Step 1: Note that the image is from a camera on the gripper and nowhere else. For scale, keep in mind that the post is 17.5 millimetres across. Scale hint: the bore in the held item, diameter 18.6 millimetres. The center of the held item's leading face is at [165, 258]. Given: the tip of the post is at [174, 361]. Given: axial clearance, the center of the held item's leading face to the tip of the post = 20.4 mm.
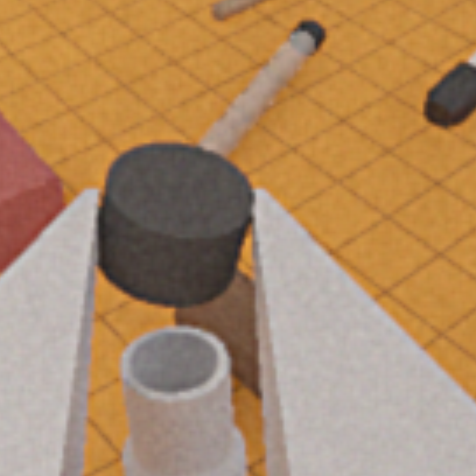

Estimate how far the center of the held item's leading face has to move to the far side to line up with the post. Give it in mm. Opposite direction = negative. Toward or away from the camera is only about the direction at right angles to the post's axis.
-2.3

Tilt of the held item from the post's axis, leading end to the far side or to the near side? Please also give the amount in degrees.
far side, 4°

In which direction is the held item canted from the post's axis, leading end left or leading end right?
left

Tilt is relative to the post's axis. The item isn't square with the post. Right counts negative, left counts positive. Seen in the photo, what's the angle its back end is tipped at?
-13°
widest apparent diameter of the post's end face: 109 px
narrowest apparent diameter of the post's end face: 74 px
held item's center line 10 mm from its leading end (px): [176, 209]
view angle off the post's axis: 45°
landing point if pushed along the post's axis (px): [174, 351]
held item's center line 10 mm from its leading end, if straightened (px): [159, 206]
